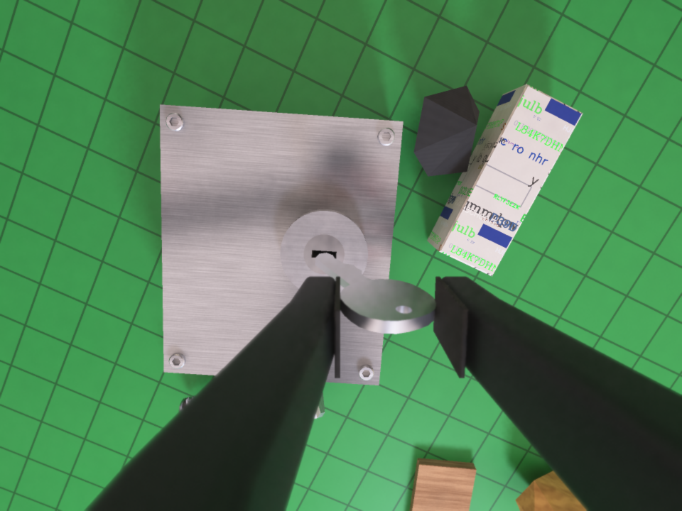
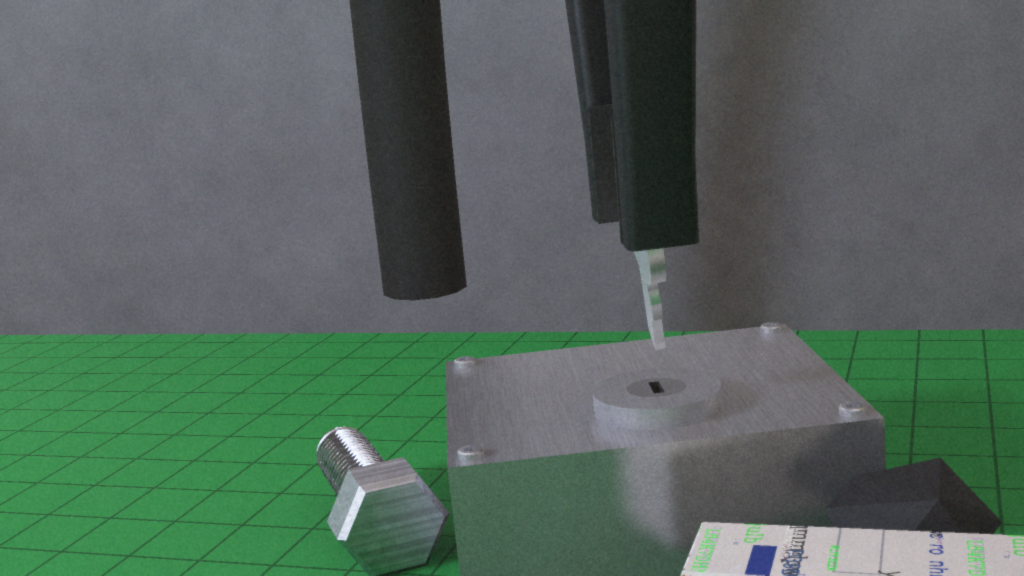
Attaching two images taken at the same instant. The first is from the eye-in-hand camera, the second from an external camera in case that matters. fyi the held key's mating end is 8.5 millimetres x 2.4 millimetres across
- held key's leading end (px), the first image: (322, 256)
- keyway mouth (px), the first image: (324, 254)
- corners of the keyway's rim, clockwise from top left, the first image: (311, 250), (336, 251), (336, 259), (311, 257)
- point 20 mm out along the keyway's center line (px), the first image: (321, 267)
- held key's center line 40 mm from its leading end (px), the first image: (392, 307)
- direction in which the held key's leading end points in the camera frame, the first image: [-0.48, -0.33, 0.82]
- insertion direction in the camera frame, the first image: [0.00, -0.20, 0.98]
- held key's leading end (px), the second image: (659, 345)
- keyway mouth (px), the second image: (656, 387)
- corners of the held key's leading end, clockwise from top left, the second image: (652, 343), (662, 340), (665, 347), (655, 350)
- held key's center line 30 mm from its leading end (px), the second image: (646, 254)
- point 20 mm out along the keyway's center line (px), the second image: (650, 307)
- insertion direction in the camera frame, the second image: [0.10, 0.97, 0.23]
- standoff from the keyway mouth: 10 mm
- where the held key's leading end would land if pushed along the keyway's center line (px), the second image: (662, 386)
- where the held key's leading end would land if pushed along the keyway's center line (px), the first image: (324, 250)
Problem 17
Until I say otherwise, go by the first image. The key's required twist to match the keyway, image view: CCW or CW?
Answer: CW
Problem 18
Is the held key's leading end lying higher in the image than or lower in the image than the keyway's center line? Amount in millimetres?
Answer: higher, 1 mm
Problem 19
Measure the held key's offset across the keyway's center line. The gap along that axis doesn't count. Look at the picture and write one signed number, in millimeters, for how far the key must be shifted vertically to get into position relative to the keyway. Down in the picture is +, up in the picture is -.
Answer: +1 mm
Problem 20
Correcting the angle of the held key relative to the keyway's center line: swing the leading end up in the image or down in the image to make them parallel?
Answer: down
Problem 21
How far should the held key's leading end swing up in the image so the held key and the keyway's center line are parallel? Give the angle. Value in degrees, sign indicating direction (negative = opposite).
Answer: -9
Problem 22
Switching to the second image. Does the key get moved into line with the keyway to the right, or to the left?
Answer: left
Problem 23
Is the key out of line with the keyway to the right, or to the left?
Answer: right
